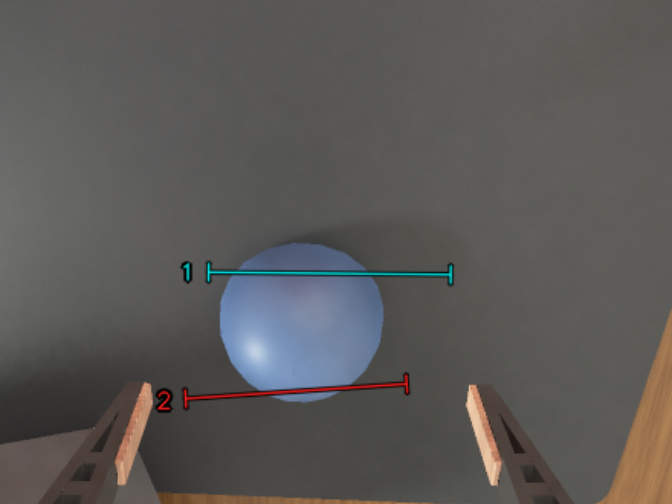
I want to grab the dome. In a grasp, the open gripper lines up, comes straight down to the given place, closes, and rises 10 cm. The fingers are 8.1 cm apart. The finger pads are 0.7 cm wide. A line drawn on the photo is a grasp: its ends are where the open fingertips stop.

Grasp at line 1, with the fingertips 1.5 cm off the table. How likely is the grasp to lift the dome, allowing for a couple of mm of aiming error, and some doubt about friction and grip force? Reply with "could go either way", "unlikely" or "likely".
unlikely
